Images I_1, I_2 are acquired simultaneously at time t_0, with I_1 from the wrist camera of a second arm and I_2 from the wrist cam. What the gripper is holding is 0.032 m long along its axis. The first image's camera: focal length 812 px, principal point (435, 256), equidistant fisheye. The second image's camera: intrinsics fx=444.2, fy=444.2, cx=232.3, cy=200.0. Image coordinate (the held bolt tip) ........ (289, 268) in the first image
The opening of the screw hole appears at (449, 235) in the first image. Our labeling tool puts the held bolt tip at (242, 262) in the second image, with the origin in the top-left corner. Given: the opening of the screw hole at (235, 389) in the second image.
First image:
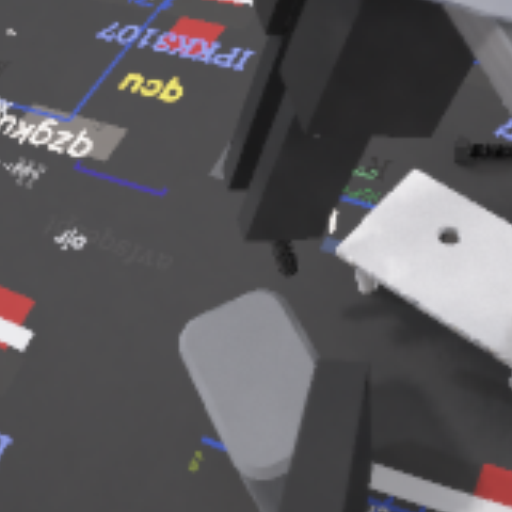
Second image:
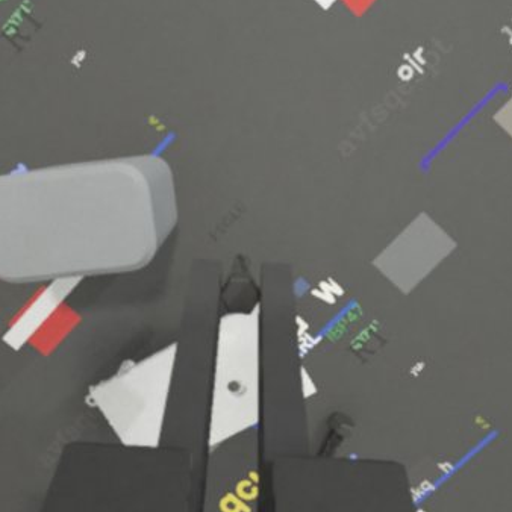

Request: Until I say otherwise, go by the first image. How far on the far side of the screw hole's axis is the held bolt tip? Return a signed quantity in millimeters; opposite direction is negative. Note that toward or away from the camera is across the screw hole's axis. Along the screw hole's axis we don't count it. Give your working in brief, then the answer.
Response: The first image: tip at (289, 268), screw hole at (449, 235)
The second image: tip at (242, 262), screw hole at (235, 389)
Let g be the gap along the axis, d the offset away from the first image's camera, and s the offset to the right in the first image
s ≈ -41.2 mm
In the first image it looks -11.7 mm out along the axis: 0.58 g + 0.8 d + 0.14 s = -11.7
In the second image it looks 1.3 mm across the axis (right is positive): 0.95 d - 0.32 s = 1.3
Solving: g = 7.0 mm, d = -12.5 mm
So: -12.5
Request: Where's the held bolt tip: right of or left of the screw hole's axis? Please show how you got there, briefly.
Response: Tip at (289, 268), screw hole at (449, 235)
Gap along the axis ≈ 7.2 mm
Pushed straight in, it lands at (292, 284)
Its miss has a component of 159.9 px left
Scale that way ≈ 3.88 px/mm
Offset = 159.9 / 3.88 = 41.2 mm
So: Left
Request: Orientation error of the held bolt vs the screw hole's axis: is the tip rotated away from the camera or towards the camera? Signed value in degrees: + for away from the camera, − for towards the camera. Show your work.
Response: Tip at (289, 268)
10 mm back along its center line: (282, 246)
If it were straight, that would be at (284, 245)
The difference has a component of 1.2 px towards the camera
At about 3.49 px/mm, that's 1.2 / 3.49 = 0.3 mm
Its back end leans asin(0.3 / 10) = 2° that way, so its tip points away from the camera
So: 2
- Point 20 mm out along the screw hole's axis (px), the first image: (453, 187)
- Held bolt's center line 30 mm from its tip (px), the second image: (240, 294)
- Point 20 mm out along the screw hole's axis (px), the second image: (235, 432)
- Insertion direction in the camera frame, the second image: [0.01, -0.15, 0.99]
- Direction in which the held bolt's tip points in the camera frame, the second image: [0.03, -0.09, 1.00]
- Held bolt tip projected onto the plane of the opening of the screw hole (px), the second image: (241, 255)
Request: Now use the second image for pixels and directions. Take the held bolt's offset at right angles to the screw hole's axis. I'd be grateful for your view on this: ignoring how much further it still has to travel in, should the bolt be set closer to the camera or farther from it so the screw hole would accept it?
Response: farther
